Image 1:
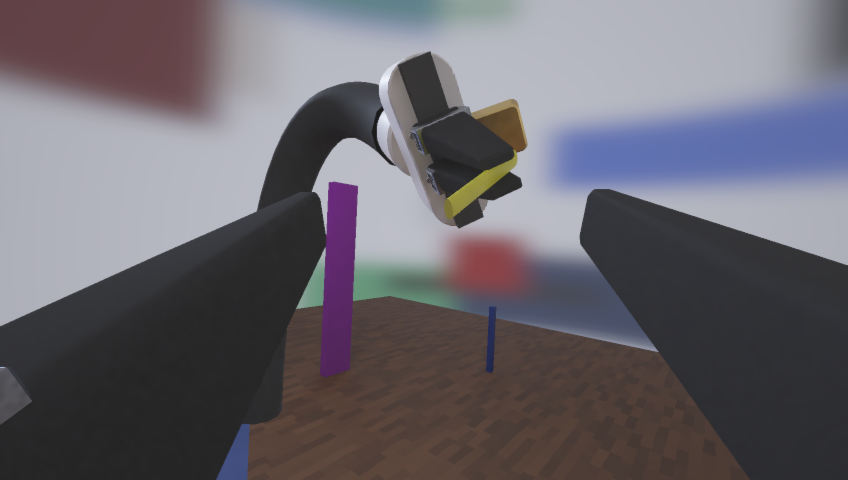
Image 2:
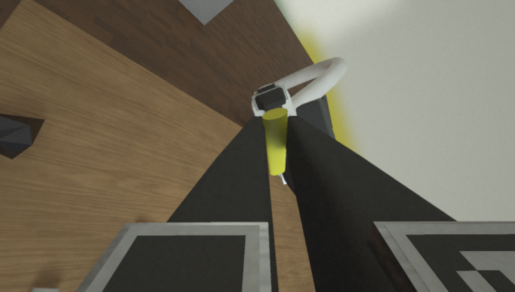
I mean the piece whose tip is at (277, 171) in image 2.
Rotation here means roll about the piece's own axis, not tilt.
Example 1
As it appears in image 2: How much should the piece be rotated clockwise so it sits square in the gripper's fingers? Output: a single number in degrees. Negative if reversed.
15
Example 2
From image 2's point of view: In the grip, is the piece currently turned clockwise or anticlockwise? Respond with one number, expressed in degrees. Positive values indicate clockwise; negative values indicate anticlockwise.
-15
